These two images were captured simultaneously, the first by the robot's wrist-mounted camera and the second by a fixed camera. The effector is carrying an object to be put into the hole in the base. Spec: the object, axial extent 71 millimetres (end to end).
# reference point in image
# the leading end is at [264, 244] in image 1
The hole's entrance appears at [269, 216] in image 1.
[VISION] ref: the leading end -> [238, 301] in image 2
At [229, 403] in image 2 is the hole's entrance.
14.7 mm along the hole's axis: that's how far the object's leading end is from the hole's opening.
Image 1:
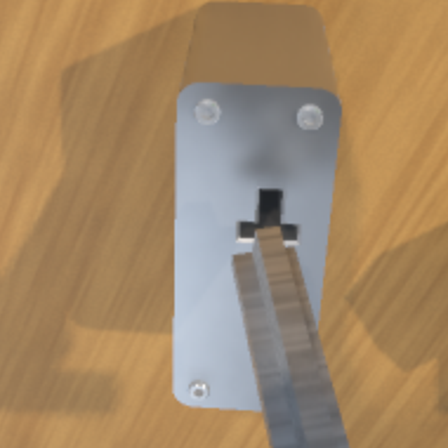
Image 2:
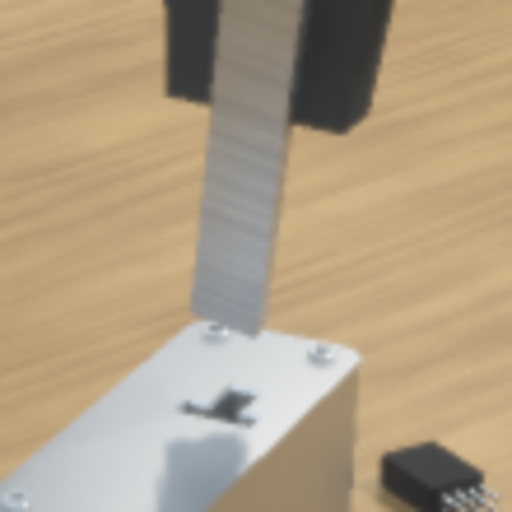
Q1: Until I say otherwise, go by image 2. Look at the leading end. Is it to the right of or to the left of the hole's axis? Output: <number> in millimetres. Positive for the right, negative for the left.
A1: 0.7
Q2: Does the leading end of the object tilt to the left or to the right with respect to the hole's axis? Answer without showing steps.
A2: left
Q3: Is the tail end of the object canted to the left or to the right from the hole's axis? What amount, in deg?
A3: right, 3°
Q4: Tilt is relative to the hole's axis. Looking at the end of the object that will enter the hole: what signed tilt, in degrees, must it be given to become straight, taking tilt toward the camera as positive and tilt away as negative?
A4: 27°
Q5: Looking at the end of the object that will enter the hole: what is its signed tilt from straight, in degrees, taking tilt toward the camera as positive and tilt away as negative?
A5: -27°
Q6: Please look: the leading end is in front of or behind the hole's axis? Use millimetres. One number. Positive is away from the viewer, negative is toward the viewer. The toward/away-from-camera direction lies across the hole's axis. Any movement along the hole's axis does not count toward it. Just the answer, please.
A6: 4.7
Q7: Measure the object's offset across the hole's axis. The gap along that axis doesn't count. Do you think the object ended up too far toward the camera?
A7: No
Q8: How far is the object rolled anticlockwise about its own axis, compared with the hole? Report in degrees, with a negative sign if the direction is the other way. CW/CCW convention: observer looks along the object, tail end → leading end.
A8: 1
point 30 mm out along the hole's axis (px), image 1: [271, 330]
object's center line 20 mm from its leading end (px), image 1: [293, 361]
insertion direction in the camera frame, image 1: [0.06, -0.41, 0.91]
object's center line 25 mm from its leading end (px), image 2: [251, 190]
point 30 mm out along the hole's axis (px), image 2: [236, 218]
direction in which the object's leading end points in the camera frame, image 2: [0.05, 0.59, 0.80]
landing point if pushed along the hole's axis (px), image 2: [234, 390]
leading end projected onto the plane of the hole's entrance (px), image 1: [264, 195]
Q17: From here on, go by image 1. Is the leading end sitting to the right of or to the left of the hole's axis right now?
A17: left
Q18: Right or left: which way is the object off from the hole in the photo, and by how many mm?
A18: Left, 0.9 mm
